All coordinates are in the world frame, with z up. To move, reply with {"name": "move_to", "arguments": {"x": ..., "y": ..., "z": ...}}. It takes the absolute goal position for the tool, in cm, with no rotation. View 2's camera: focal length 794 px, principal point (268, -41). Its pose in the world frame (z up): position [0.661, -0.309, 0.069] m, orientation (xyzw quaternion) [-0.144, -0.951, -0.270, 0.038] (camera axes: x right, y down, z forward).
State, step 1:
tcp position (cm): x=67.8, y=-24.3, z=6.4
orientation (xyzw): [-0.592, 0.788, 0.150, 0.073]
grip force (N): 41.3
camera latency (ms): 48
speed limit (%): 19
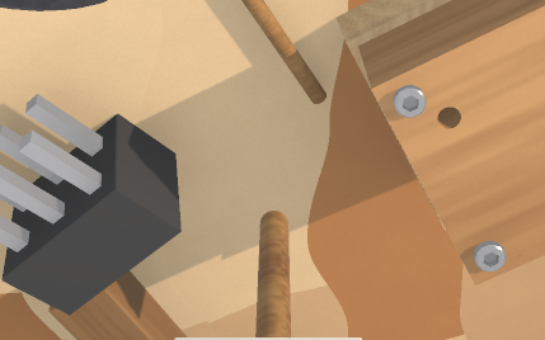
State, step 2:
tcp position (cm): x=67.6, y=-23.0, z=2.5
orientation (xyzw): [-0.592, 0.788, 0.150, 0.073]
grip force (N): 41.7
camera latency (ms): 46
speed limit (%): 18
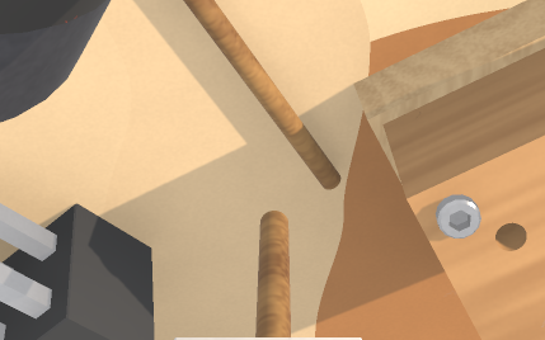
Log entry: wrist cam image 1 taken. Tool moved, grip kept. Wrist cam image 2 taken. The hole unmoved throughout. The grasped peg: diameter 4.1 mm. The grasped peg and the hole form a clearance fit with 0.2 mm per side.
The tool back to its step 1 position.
{"name": "move_to", "arguments": {"x": 67.8, "y": -24.3, "z": 6.4}}

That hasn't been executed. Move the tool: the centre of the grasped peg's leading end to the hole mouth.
{"name": "move_to", "arguments": {"x": 64.4, "y": -21.9, "z": 3.1}}
